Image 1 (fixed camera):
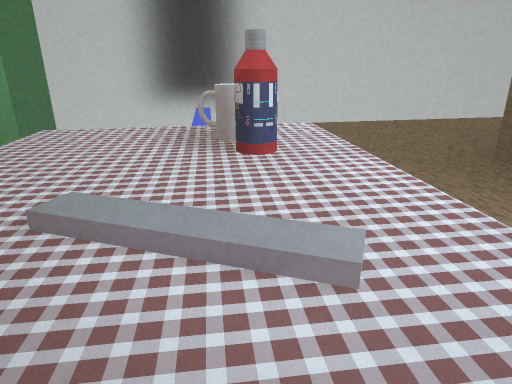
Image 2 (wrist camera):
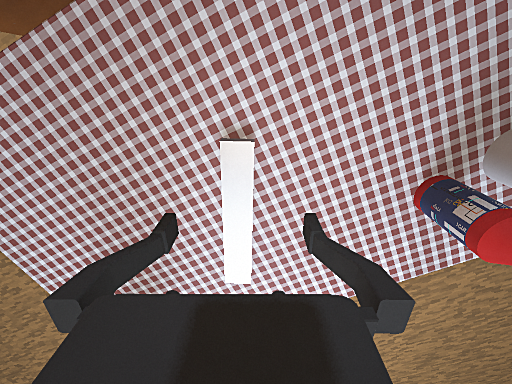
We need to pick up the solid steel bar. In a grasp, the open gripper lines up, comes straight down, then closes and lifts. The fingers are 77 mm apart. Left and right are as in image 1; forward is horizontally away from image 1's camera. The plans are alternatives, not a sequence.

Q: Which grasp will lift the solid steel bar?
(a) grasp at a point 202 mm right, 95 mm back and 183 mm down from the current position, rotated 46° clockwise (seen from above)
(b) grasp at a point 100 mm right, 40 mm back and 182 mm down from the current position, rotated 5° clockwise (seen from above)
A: (b)
